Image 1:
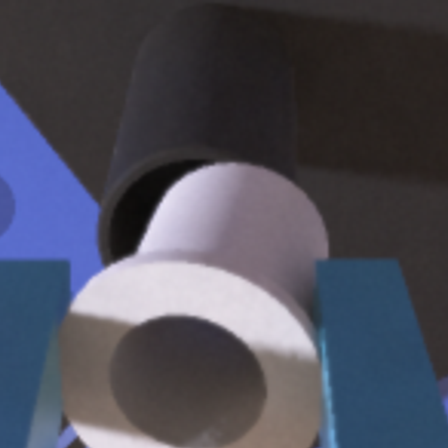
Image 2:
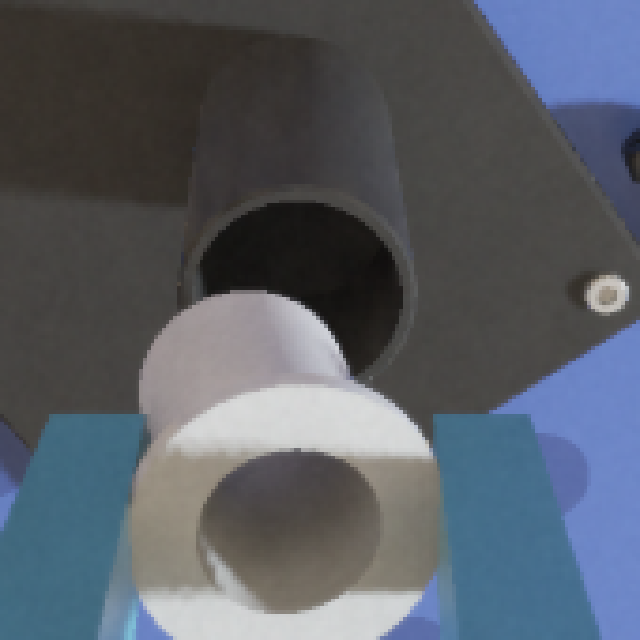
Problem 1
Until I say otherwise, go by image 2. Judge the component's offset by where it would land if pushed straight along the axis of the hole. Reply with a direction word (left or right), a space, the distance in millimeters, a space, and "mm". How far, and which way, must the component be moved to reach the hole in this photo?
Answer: right 4.3 mm
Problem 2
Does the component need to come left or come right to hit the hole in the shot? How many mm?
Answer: Right, 4.3 mm
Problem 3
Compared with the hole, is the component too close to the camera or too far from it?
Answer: Too far
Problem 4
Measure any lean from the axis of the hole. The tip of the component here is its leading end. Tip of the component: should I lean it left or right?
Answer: Right.
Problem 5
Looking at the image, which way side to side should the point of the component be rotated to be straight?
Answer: Right
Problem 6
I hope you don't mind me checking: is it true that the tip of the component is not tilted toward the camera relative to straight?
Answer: Yes
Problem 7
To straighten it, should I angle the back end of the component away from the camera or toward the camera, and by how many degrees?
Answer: Away from the camera, 2 degrees
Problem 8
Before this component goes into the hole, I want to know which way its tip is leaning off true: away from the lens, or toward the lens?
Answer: Away from the lens
